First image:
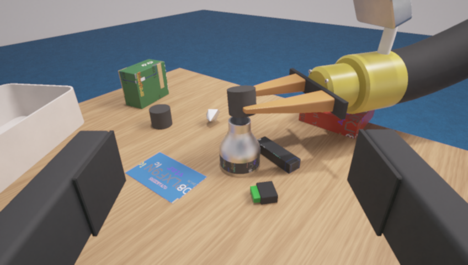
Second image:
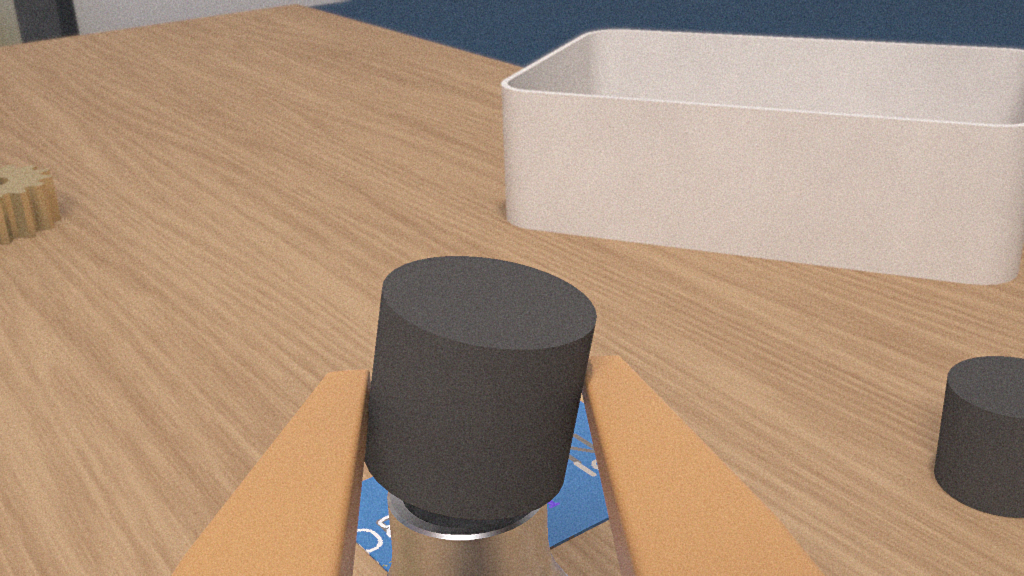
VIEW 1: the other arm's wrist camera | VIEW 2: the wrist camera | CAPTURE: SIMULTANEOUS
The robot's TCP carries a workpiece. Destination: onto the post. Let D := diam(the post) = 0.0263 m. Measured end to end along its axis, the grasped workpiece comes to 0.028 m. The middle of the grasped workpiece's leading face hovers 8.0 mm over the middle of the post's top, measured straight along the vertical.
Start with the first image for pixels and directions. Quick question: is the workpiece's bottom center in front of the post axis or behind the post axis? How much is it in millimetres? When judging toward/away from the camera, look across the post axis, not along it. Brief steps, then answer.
The first image: bottom at (242, 113), post at (239, 119)
The second image: bottom at (464, 460), post at (466, 488)
Let g be the gap along the axis, d the offset away from the first image's camera, and s the offset to the right in the first image
s ≈ 3.7 mm
In the first image it looks 7.7 mm out along the axis: 0.88 g + 0.48 d = 7.7
In the second image it looks -0.1 mm across the axis (right is positive): 0.93 d - 0.36 s = -0.1
Solving: g = 8.0 mm, d = 1.3 mm
=> 1.3 mm behind
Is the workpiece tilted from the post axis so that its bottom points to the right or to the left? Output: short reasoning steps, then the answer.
Bottom at (242, 113)
20 mm back along its center line: (241, 96)
If it were straight, that would be at (242, 97)
The difference has a component of 1.2 px to the left
At about 0.9 px/mm, that's 1.2 / 0.9 = 1.3 mm
Its upper end leans asin(1.3 / 20) = 4° that way, so its bottom points to the right
=> right
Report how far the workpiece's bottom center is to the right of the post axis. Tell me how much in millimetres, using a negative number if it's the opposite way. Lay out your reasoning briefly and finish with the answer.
Bottom at (242, 113), post at (239, 119)
Gap along the axis ≈ 8.0 mm
Pushed straight on, it lands at (242, 119)
Its miss has a component of 3.2 px to the right
Scale that way ≈ 0.87 px/mm
Offset = 3.2 / 0.87 = 3.7 mm
=> 3.7
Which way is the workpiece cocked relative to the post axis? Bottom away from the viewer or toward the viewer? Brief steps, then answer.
If it were straight, the workpiece would be seen about 62° from end-on
It's seen about 72° from end-on
Its upper end leans 72 - 62 = 10° away from the viewer, so its bottom points toward the viewer
=> toward
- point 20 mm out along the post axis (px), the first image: (239, 104)
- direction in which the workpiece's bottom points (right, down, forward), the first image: [0.08, 0.93, 0.36]
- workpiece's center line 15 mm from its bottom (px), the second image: (477, 377)
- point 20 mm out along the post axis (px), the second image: (460, 381)
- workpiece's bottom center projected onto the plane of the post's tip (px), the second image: (467, 502)
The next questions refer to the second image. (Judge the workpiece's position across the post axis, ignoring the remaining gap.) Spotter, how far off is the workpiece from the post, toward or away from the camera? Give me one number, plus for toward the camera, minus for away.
+4.0 mm
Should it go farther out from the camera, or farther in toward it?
Farther out from the camera, 4.0 mm.
